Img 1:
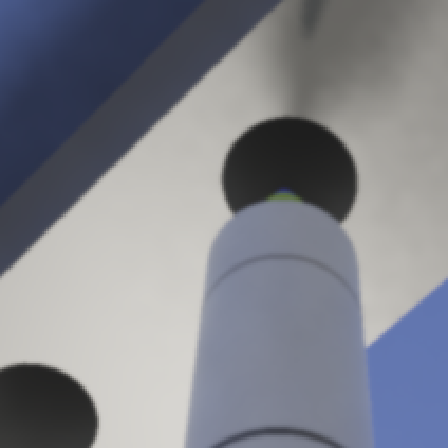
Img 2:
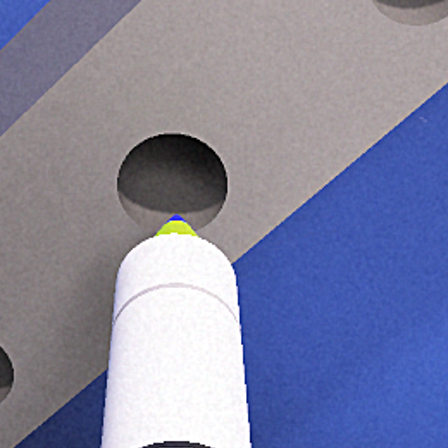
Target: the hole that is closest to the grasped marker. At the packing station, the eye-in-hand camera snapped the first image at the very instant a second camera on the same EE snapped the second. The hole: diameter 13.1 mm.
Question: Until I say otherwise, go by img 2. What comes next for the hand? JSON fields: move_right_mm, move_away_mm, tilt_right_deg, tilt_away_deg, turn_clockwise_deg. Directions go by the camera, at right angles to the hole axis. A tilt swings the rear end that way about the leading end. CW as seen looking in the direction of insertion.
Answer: {"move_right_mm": -0.1, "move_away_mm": -1.3, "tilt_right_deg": 2, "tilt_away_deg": 0, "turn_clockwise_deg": 0}
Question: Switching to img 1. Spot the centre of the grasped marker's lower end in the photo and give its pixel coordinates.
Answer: (284, 195)
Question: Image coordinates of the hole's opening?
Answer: (289, 182)
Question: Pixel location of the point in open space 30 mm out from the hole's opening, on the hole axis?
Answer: (271, 325)
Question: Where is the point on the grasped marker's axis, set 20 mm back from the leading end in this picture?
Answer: (282, 290)
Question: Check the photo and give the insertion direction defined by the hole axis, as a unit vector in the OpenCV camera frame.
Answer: [-0.03, -0.48, 0.88]
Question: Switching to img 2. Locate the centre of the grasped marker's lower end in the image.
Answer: (176, 219)
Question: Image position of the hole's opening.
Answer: (172, 186)
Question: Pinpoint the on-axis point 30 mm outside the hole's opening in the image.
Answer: (184, 312)
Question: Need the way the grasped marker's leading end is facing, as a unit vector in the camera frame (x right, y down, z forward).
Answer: [-0.08, -0.57, 0.82]
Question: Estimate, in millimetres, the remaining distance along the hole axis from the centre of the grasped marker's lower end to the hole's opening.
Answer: 6 mm
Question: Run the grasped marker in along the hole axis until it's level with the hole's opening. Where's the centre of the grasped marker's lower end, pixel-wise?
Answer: (174, 195)
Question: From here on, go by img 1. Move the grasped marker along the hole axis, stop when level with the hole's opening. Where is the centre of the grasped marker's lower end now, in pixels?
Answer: (287, 169)
